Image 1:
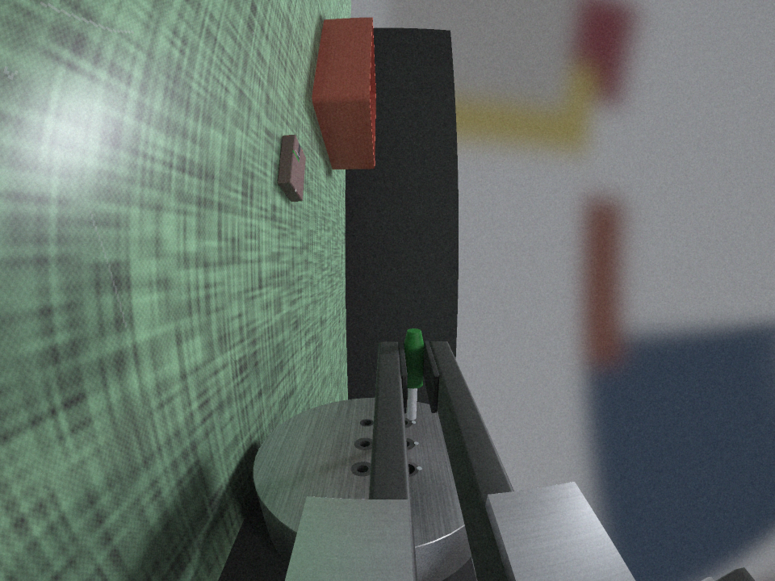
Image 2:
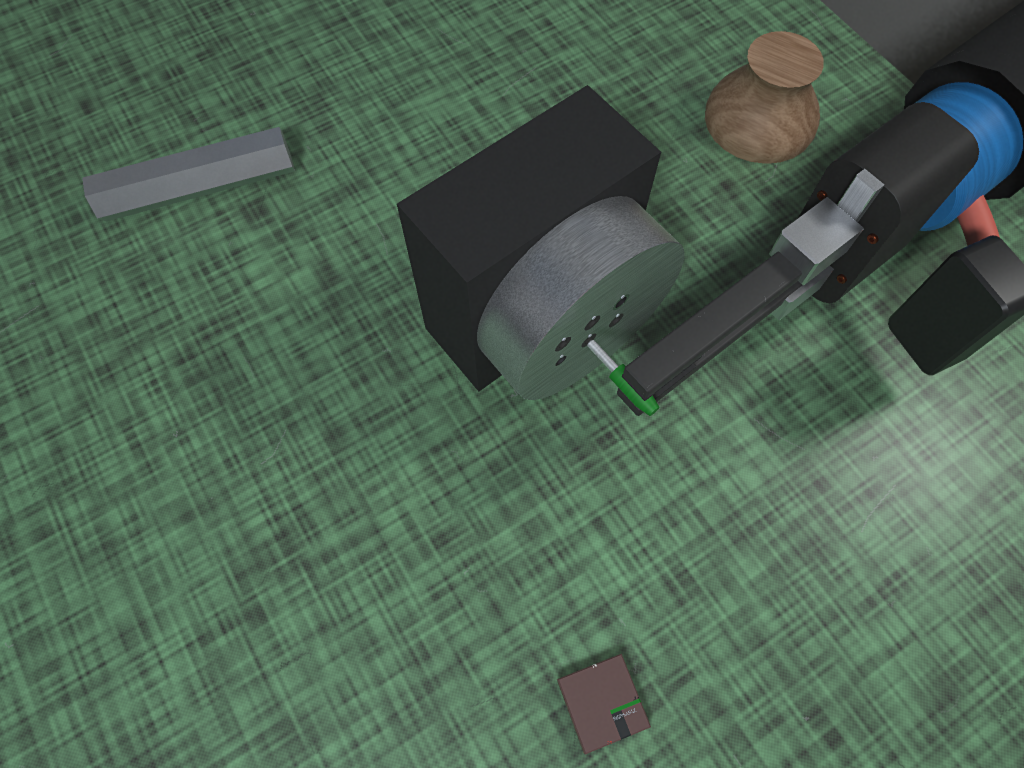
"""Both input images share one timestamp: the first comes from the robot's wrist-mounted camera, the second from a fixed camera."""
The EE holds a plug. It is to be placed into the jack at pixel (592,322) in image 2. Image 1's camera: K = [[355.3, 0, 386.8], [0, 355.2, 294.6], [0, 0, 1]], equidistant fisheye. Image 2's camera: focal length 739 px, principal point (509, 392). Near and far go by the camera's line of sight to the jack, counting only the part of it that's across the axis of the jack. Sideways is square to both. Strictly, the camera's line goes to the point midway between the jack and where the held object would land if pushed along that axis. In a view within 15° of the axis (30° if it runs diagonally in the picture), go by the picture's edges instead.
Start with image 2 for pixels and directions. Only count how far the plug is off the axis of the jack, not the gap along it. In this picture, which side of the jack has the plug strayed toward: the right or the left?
It has strayed toward the left.

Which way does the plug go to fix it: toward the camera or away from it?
Away from the camera, 7 mm.
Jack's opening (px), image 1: (404, 443)
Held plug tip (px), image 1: (411, 418)
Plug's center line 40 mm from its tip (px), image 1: (414, 336)
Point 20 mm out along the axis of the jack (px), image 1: (405, 406)
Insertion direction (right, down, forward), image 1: [0.00, 0.98, 0.22]
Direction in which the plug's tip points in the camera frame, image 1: [0.00, 0.98, 0.22]
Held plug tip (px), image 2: (590, 342)
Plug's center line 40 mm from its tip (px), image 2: (650, 407)
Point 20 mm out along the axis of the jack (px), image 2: (621, 353)
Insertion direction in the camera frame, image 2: [-0.62, -0.72, 0.31]
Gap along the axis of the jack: 8 mm
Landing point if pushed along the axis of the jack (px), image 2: (578, 330)
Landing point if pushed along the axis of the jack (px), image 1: (411, 432)

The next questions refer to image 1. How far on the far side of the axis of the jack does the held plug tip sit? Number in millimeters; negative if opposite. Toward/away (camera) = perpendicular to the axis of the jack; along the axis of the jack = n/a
9

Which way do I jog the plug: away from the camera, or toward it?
toward
